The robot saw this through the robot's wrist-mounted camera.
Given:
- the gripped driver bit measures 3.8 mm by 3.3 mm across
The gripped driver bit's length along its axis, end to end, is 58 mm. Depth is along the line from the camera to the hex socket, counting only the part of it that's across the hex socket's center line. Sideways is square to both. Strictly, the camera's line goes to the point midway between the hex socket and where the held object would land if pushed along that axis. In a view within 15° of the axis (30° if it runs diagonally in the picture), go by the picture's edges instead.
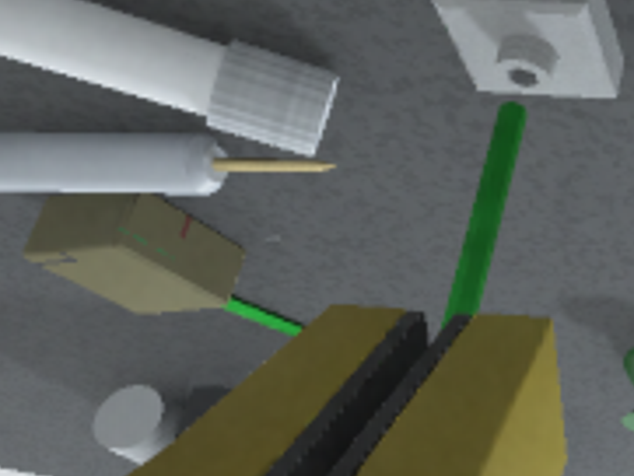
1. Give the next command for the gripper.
It's lined up and straight, so push it straight in.
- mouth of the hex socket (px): [522, 77]
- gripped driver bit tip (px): [514, 107]
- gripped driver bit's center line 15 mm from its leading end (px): [489, 203]
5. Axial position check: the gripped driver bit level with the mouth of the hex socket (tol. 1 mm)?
no
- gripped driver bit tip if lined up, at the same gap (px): [514, 108]
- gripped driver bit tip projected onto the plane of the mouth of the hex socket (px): [522, 76]
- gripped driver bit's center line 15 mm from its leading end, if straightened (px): [490, 203]
